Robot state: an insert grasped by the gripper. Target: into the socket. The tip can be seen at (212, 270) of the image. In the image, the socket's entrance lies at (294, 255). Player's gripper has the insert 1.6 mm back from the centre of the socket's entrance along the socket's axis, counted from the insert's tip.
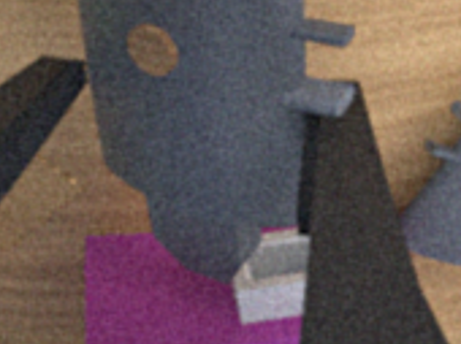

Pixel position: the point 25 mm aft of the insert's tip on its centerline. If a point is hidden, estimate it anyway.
(199, 188)
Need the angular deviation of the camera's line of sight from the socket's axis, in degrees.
44
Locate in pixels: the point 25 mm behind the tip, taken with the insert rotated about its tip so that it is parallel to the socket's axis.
(199, 188)
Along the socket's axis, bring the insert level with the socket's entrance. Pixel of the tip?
(213, 275)
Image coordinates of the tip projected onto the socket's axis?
(293, 250)
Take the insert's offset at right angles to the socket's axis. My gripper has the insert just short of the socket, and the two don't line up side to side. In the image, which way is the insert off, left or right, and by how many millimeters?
Left, 18 mm
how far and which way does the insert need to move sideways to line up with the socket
18 mm right
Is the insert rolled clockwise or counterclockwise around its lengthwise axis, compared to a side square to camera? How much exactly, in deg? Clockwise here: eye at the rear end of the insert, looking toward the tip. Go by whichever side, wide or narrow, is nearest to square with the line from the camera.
36° clockwise
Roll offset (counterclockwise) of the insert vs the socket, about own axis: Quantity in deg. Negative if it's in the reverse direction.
-38
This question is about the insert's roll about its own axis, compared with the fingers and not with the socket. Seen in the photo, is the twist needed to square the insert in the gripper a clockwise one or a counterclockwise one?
It's a counterclockwise twist.
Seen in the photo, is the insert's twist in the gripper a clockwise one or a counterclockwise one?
It's a clockwise twist.
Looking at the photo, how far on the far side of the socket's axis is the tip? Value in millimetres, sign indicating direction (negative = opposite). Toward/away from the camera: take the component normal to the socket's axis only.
-5
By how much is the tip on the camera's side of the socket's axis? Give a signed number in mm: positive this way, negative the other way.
5
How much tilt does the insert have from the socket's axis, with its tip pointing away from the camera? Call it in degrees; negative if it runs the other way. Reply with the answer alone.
0
